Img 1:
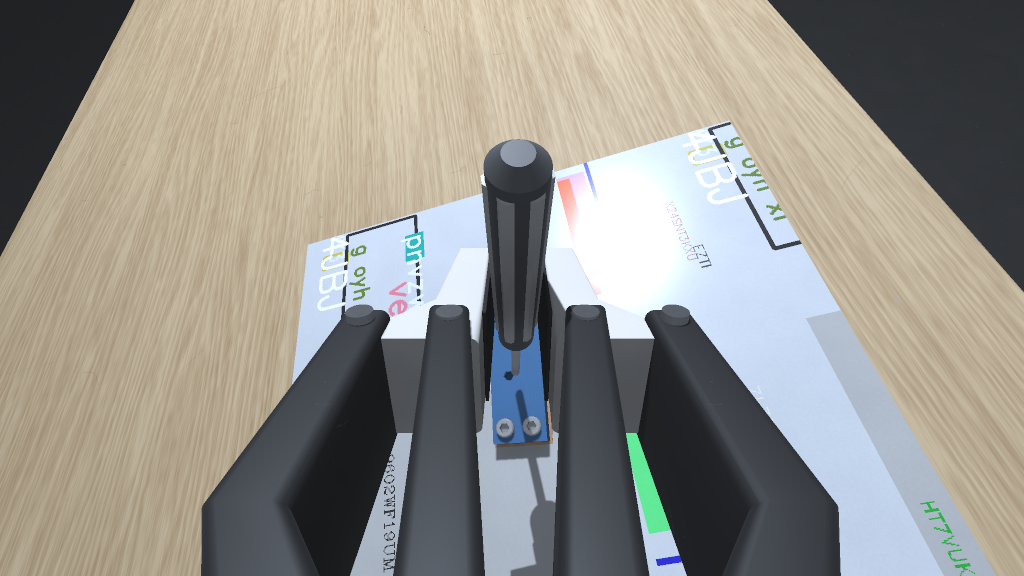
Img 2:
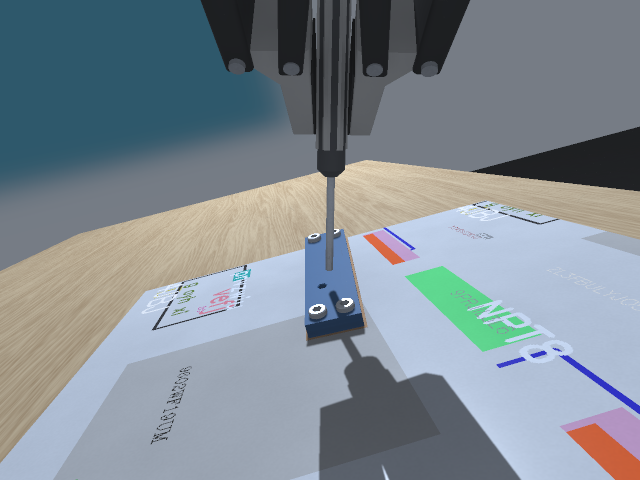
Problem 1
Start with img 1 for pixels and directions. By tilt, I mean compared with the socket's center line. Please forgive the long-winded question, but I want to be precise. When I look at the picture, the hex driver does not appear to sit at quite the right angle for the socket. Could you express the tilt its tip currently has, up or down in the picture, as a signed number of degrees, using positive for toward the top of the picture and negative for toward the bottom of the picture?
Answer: -6°

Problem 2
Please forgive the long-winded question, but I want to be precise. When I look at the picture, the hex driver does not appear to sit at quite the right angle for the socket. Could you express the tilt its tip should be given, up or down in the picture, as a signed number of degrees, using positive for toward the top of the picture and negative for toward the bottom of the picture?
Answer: +6°

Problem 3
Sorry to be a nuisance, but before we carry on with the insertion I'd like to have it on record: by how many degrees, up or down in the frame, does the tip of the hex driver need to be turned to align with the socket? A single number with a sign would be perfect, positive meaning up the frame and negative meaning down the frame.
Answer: +6°

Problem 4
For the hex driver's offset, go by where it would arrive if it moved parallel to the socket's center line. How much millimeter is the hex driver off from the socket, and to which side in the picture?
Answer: 4 mm to the right

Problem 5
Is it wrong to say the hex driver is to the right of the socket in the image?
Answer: No

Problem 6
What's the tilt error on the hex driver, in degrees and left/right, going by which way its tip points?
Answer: 14° left
